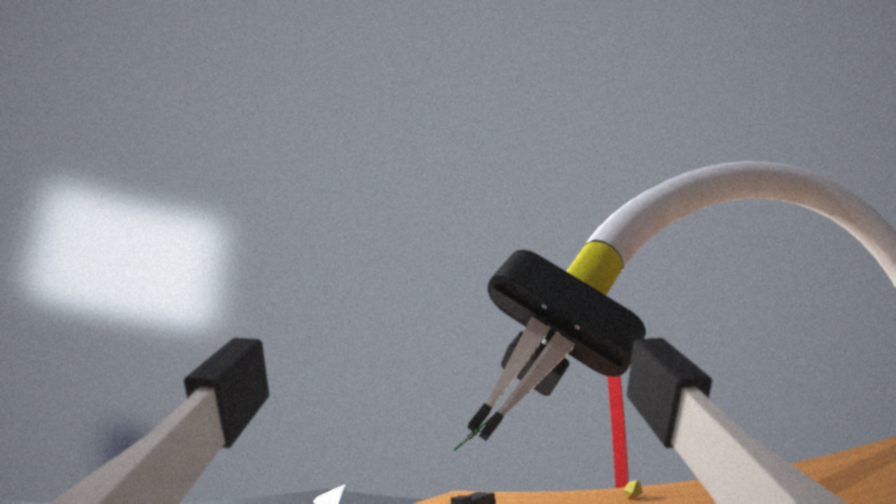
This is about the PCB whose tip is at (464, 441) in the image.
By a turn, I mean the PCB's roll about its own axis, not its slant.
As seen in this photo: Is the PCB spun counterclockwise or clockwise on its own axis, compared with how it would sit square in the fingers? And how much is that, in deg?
13 deg clockwise
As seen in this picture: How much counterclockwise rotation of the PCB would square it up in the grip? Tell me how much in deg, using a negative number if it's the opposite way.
13
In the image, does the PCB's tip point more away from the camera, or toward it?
toward
